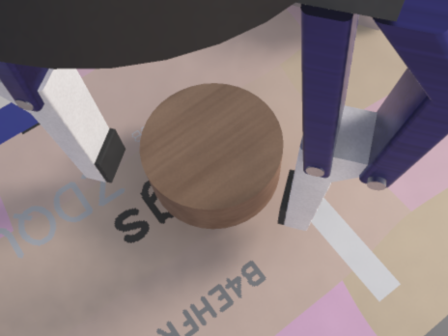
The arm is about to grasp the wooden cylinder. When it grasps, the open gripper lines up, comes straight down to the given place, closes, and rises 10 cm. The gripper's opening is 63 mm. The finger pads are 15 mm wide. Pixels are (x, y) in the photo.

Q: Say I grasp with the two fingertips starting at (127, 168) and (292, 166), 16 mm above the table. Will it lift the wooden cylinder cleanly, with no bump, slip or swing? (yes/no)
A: yes
